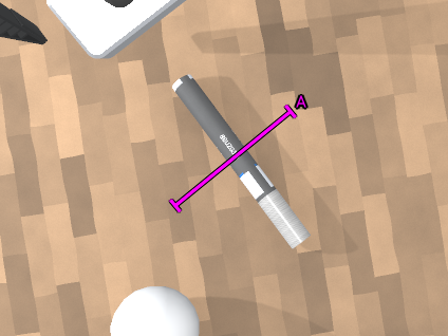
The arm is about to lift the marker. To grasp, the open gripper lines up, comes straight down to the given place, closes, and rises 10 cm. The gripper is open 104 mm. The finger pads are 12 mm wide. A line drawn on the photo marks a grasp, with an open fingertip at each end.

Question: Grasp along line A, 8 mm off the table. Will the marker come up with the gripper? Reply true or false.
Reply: true
